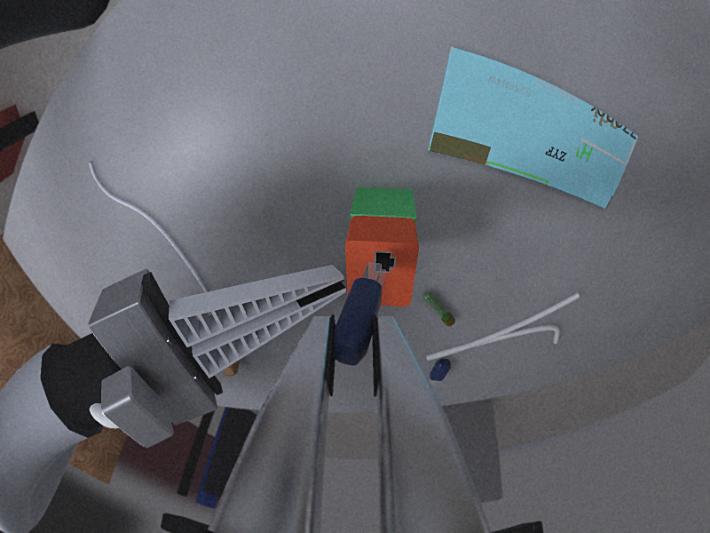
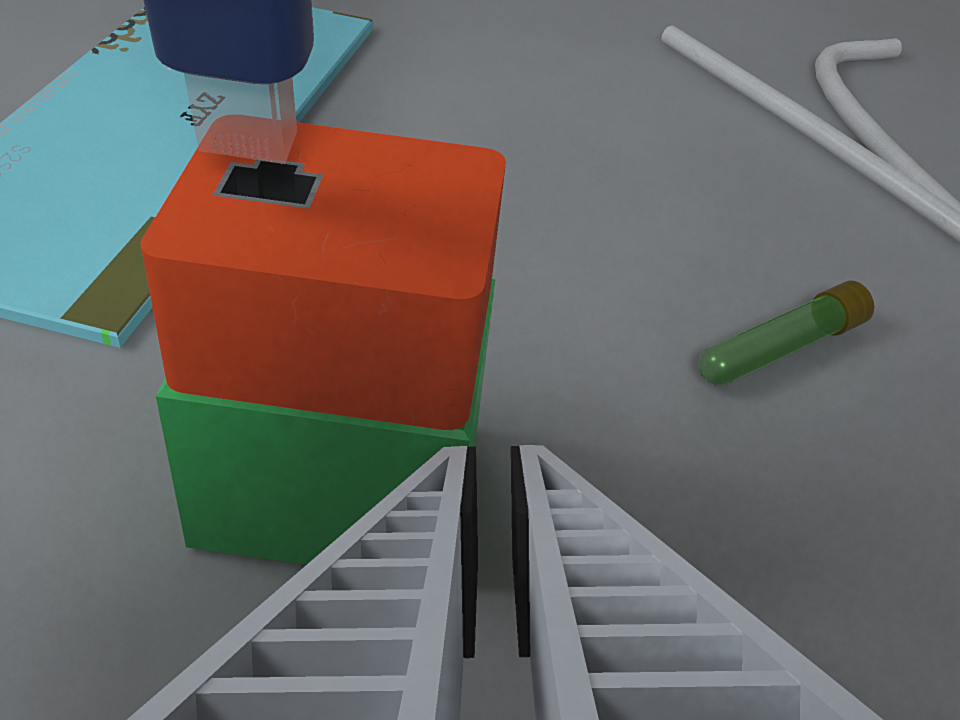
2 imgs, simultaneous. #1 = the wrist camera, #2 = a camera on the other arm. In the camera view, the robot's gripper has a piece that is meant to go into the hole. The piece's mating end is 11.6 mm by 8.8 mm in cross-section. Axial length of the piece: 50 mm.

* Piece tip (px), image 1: [374, 271]
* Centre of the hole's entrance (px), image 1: [382, 262]
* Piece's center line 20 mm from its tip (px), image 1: [365, 300]
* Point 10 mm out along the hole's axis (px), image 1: [382, 274]
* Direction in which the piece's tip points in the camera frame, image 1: [0.26, -0.64, 0.73]
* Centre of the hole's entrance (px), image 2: [269, 185]
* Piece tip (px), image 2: [248, 142]
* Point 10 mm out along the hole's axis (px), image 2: [264, 123]
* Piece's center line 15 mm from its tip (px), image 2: [235, 47]
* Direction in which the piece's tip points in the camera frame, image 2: [-0.08, 0.60, 0.80]
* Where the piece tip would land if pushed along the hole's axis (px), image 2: [253, 198]
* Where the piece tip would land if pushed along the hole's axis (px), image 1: [375, 260]
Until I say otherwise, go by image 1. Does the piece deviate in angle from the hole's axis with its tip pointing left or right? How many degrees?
9.5° right
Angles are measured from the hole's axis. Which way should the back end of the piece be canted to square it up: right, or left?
It should be canted right.
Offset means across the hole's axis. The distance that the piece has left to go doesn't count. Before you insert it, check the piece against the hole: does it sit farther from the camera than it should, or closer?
Closer
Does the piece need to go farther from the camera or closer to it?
Farther from the camera, by 1.1 mm.
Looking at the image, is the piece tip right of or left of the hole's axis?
Left
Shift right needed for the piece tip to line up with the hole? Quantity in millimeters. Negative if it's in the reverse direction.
3.8
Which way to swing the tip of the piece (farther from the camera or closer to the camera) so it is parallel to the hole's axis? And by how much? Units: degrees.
0.9° farther
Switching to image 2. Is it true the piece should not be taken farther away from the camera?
No
